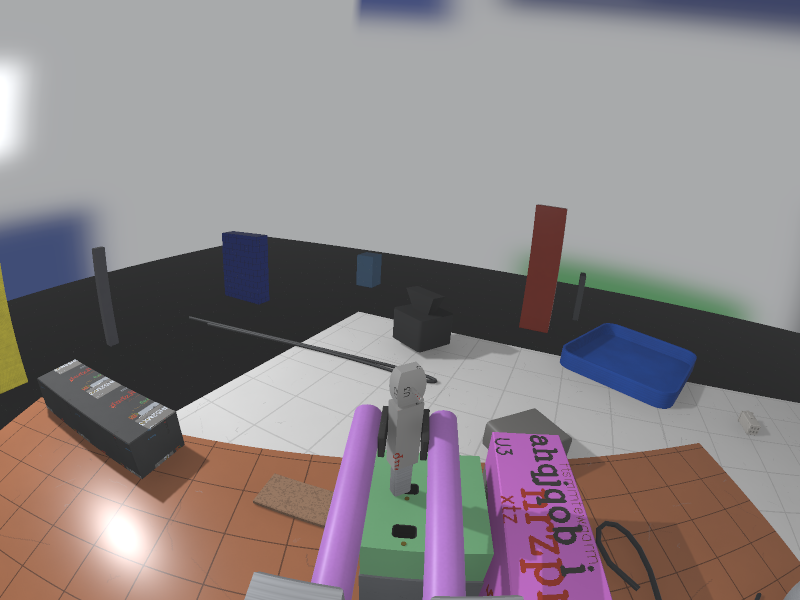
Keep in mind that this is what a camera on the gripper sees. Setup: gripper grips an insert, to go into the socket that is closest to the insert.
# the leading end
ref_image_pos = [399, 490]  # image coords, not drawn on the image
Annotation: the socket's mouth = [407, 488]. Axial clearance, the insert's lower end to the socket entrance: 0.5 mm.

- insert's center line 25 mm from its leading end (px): [402, 450]
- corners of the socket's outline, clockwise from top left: [397, 482], [418, 484], [418, 494], [396, 492]
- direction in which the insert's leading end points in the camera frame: [-0.05, 0.91, 0.41]
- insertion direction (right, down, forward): [-0.06, 0.95, 0.31]
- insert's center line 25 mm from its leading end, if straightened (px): [403, 446]
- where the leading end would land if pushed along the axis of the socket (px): [399, 490]
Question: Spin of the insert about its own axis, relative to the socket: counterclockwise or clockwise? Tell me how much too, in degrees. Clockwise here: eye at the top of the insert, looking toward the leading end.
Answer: 32° counterclockwise
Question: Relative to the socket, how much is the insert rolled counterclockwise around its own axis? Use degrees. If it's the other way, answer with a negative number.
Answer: 32
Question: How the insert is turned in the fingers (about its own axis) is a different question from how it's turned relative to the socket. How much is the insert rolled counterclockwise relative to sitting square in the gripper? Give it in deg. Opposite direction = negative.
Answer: 32
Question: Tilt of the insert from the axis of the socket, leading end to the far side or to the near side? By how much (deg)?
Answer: 6° to the far side
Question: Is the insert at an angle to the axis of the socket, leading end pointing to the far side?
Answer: yes
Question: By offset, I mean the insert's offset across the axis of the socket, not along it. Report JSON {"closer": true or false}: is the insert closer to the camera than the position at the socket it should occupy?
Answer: {"closer": true}
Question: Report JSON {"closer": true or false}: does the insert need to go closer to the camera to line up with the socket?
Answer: {"closer": false}
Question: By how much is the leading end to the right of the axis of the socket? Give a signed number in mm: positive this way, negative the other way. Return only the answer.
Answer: -3.3
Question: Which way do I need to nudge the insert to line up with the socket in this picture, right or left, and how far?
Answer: Right, 3.3 mm
